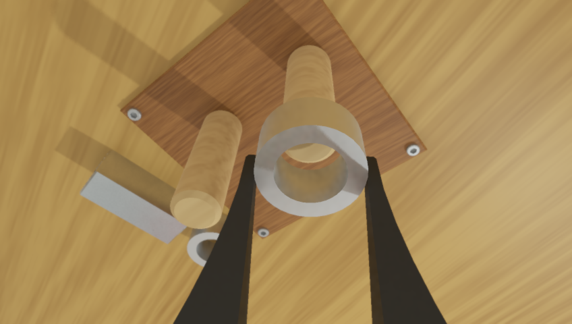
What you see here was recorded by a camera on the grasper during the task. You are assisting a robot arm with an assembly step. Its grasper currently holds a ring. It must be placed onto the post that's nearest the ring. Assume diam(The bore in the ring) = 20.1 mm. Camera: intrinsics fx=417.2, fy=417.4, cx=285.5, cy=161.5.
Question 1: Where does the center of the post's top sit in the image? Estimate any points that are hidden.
(309, 142)
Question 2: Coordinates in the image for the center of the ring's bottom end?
(310, 142)
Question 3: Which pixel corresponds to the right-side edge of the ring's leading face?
(361, 142)
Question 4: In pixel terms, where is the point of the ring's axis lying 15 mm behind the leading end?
(310, 172)
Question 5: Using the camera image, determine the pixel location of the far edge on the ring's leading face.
(310, 183)
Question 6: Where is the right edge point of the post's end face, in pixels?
(333, 141)
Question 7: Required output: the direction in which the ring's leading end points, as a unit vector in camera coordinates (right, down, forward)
[0.04, -0.58, 0.82]
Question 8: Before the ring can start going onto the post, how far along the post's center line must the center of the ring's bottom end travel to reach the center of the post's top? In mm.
8.3 mm
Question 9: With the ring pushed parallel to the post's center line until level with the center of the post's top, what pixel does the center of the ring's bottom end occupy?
(310, 128)
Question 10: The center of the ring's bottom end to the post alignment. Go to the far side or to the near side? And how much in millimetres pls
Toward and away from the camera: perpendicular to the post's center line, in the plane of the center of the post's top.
far side, 4.9 mm
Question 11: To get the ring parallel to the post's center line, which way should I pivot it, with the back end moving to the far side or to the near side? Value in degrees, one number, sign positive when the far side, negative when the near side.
0
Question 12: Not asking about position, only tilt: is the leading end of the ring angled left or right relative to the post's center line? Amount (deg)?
0°
